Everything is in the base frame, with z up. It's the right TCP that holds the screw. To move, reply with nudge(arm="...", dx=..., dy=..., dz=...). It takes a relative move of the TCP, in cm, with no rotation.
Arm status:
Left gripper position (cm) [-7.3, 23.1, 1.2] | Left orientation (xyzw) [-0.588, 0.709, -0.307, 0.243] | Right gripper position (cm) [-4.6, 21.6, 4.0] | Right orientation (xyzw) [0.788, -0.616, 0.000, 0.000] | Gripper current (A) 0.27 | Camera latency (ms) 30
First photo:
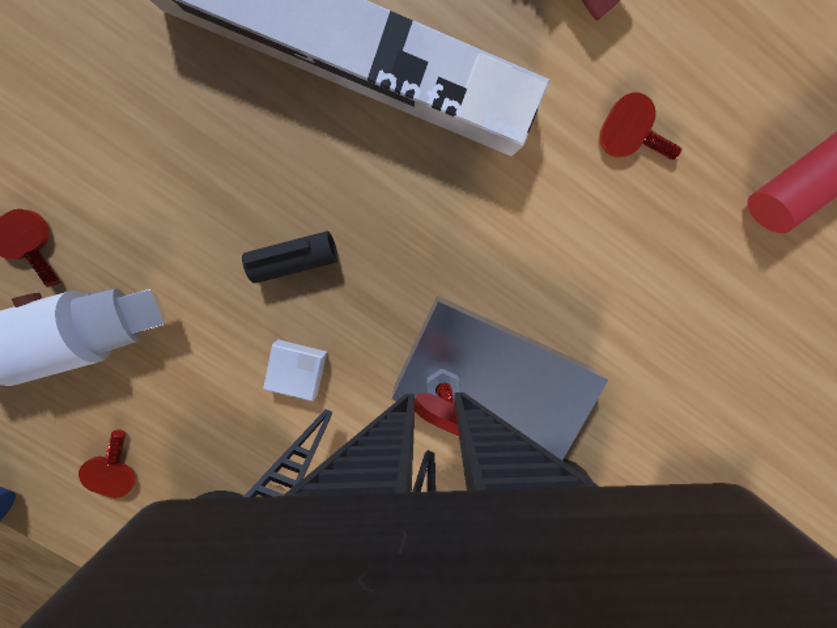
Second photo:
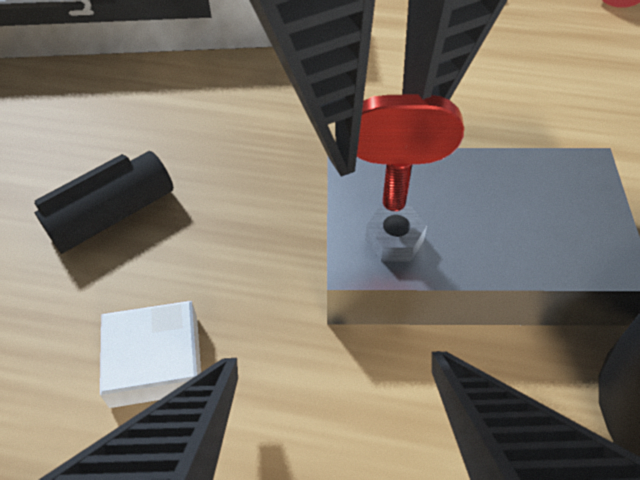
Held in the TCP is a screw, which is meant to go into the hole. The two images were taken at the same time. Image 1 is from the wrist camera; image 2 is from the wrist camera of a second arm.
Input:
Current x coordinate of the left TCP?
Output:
-7.3 cm
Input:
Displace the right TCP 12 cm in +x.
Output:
nudge(arm="right", dx=12.0, dy=0.0, dz=0.0)
